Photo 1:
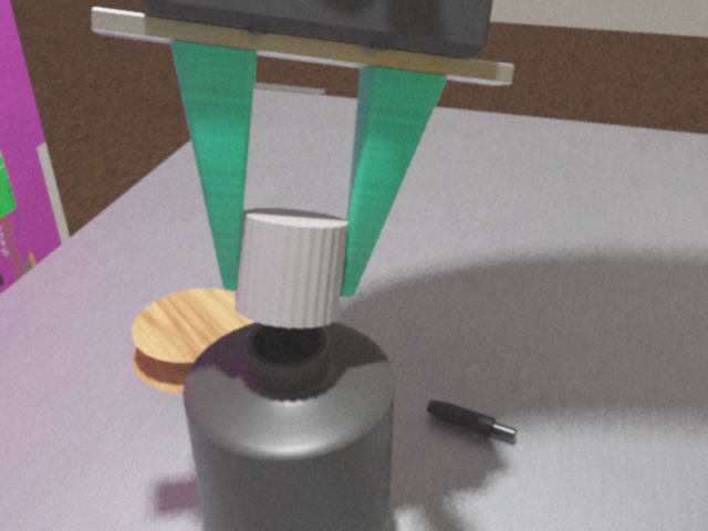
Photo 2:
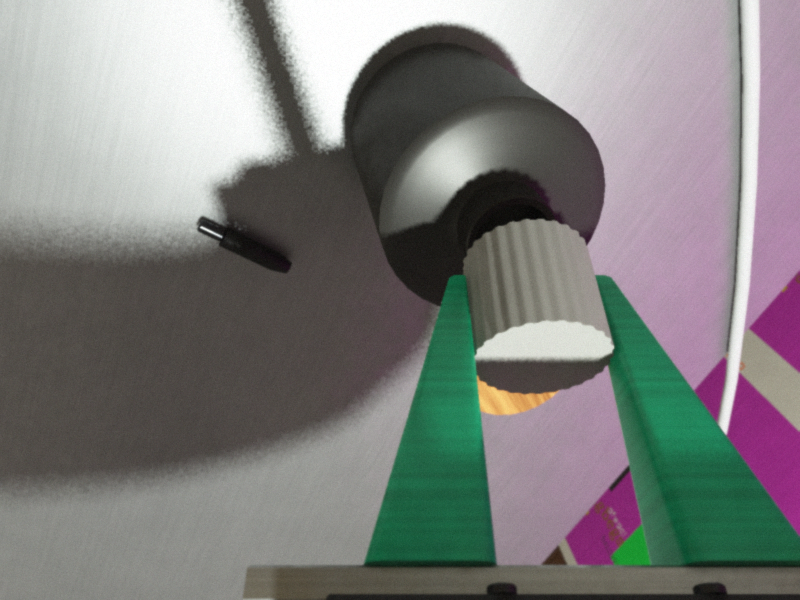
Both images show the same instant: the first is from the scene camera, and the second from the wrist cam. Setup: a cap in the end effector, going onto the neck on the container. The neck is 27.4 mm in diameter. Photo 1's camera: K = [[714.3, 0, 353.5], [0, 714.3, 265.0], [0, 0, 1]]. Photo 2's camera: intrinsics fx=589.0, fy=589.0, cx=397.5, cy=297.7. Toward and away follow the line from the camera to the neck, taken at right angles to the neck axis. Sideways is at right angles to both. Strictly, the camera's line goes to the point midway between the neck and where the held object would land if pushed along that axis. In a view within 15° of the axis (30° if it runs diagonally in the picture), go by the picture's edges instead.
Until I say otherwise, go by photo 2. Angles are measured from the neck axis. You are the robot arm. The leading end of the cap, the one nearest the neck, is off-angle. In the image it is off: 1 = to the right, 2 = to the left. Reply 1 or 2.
1
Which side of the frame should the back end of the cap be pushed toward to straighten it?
Right
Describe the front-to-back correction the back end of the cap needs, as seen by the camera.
Leaning toward the camera
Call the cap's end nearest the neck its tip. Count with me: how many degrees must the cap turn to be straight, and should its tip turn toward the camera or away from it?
10 degrees, away from the camera.
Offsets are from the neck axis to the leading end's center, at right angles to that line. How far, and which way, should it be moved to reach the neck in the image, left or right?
0.9 mm right
